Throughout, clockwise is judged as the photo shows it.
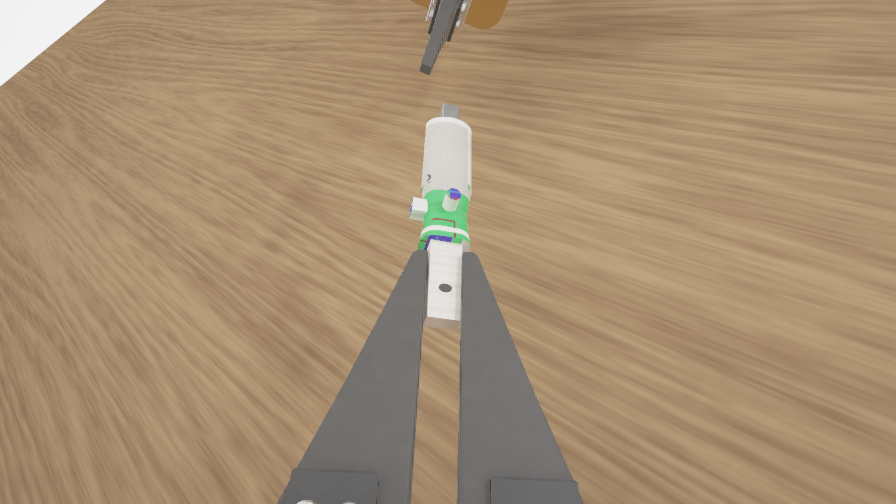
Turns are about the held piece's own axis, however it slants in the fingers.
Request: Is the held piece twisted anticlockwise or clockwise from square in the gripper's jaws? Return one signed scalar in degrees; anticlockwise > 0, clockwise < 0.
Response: -12
